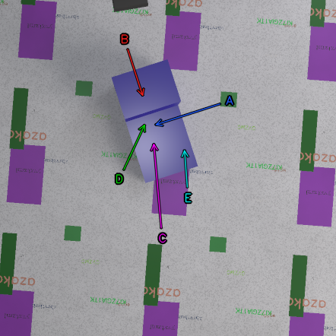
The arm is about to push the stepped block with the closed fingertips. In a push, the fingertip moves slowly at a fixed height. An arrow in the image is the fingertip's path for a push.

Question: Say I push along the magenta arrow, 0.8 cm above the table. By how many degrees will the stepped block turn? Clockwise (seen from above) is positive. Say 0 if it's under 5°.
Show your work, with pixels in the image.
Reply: The push goes from (161, 228) to (153, 144).
In the image, it goes mostly up.
The center of mass is at (151, 110).
The push's line passes through the center of mass.
Pushing up, through the center of mass, slides it with almost no turn.
Answer: 0
